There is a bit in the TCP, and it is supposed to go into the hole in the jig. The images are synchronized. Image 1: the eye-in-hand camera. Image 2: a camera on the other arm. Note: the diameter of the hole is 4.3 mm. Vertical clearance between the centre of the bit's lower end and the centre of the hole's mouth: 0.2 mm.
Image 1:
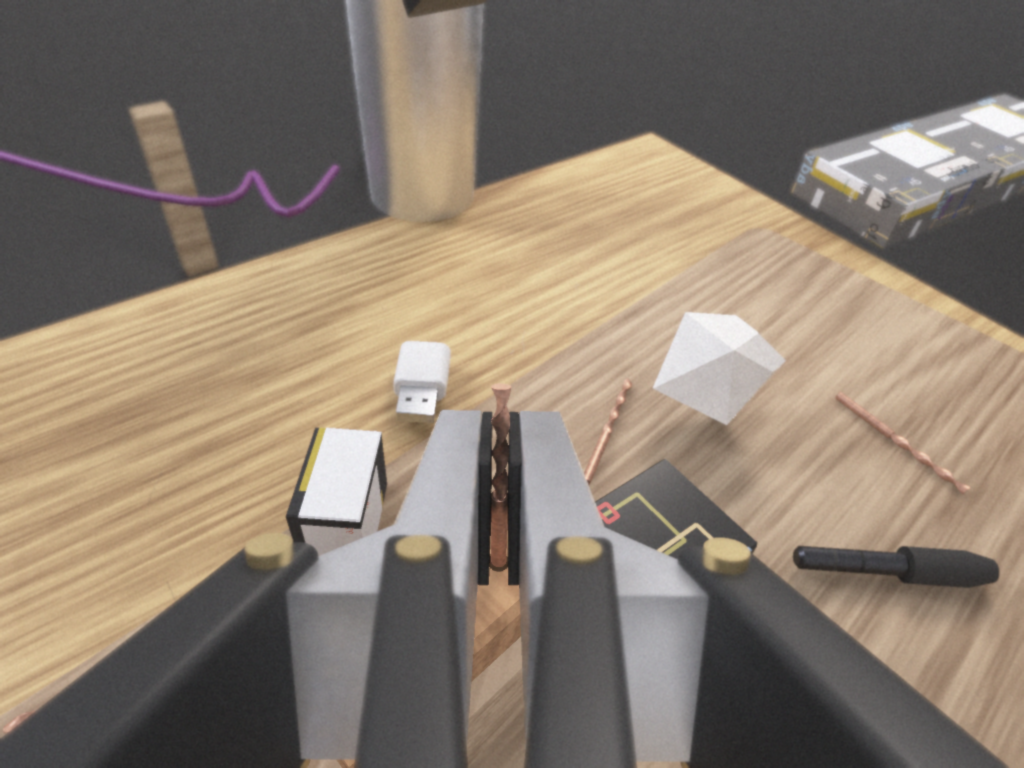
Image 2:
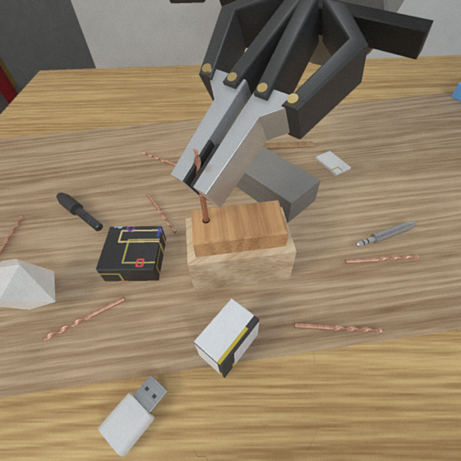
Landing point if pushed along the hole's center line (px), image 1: [498, 561]
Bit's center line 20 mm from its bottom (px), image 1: [499, 500]
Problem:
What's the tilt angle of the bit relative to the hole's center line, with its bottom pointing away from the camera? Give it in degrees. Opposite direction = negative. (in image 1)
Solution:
-2
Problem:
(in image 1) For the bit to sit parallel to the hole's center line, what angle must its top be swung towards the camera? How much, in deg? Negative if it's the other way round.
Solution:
2
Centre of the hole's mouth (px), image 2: [206, 220]
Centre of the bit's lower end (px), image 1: [498, 561]
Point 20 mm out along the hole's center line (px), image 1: [503, 503]
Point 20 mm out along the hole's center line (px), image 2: [202, 194]
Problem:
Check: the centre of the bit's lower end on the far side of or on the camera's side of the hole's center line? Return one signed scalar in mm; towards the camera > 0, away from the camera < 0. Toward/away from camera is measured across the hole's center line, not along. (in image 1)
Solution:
0
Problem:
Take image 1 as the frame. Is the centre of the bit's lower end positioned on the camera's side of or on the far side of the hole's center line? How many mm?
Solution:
0 mm
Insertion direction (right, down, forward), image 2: [0.03, 0.62, 0.79]
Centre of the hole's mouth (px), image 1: [498, 561]
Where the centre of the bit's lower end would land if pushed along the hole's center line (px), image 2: [206, 220]
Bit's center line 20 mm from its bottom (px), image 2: [202, 195]
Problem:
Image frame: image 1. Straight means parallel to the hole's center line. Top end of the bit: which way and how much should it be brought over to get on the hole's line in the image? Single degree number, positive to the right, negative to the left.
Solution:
2°
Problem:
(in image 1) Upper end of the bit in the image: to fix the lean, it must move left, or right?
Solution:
right
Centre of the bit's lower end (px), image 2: [206, 219]
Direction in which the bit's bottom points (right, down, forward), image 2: [0.03, 0.58, 0.82]
